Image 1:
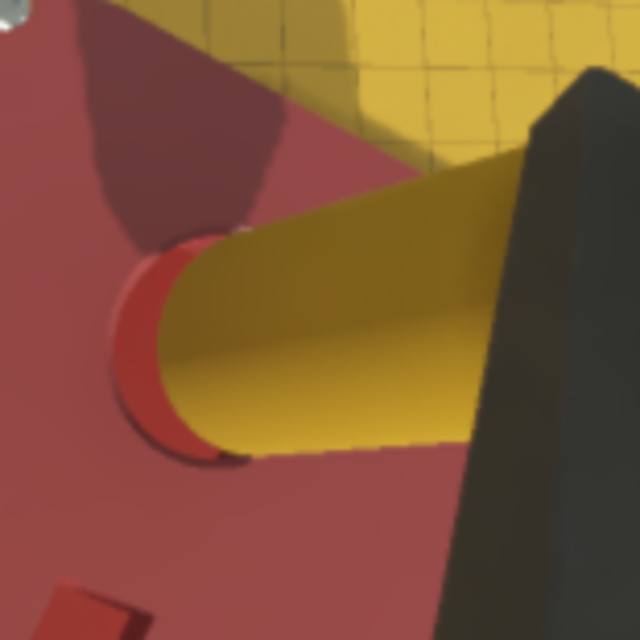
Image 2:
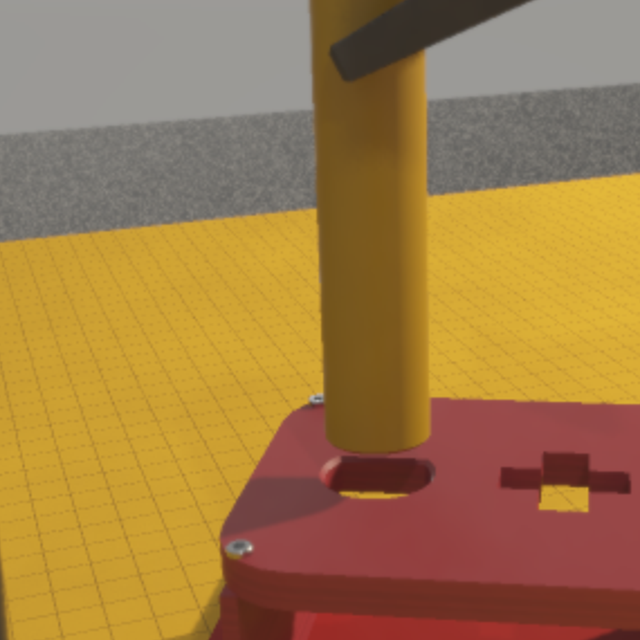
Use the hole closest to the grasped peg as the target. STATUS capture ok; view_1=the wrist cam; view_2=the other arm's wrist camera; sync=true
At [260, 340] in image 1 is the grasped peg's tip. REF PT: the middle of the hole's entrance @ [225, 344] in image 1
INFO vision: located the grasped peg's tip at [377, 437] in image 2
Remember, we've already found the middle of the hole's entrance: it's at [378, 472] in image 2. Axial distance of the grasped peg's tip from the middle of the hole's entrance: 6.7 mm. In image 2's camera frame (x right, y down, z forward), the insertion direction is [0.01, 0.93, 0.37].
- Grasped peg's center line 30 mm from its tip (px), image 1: [430, 308]
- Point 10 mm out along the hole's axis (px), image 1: [266, 332]
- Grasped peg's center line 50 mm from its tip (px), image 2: [371, 164]
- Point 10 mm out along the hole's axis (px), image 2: [376, 422]
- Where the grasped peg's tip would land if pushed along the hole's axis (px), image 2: [378, 470]
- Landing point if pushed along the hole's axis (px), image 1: [233, 348]

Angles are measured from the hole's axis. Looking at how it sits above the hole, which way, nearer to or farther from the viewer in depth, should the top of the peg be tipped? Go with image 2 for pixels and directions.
Toward the viewer

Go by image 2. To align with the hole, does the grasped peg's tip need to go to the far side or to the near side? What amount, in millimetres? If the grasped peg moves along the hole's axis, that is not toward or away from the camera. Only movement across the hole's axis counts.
Near side, 0.8 mm

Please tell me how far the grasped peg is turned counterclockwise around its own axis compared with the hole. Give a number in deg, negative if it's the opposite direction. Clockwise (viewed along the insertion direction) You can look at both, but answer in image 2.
4.1

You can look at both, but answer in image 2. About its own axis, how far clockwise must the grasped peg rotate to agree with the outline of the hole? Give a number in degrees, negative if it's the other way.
4.1
